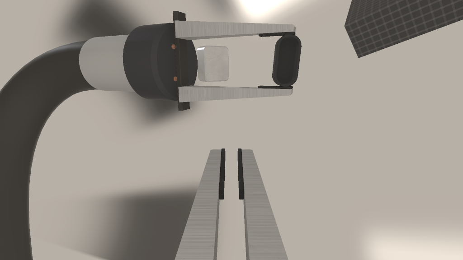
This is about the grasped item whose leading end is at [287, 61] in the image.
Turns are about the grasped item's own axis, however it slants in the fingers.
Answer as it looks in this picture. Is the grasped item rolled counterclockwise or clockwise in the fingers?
Clockwise

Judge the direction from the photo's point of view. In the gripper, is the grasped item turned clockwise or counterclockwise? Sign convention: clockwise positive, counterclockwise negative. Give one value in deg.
+4.3

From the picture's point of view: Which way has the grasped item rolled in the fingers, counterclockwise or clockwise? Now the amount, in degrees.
Clockwise, 4.3 degrees

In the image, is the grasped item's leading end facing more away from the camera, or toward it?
Toward

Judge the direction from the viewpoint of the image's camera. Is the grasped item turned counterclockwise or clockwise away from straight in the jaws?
Clockwise
